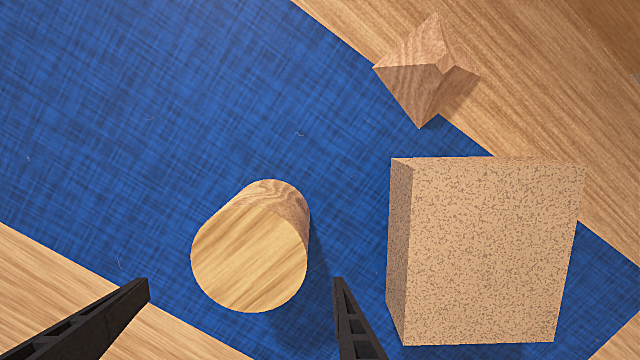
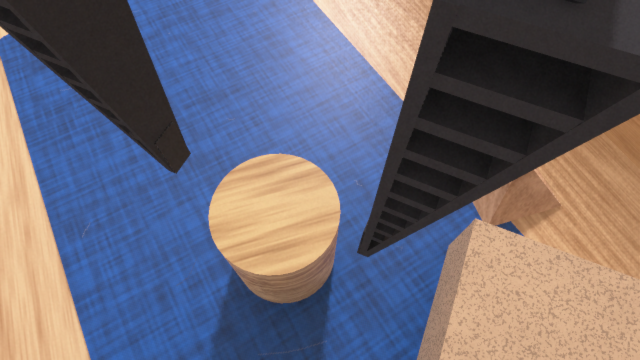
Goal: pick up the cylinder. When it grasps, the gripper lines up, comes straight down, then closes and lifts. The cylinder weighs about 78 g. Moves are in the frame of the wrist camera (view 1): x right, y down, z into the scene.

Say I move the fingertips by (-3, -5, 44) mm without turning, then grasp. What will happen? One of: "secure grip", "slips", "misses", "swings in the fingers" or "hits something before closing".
secure grip

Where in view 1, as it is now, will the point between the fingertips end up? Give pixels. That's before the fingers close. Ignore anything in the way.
(258, 246)

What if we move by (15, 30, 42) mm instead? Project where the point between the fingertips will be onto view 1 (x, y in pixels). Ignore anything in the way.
(290, 309)

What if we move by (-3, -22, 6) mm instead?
(238, 229)
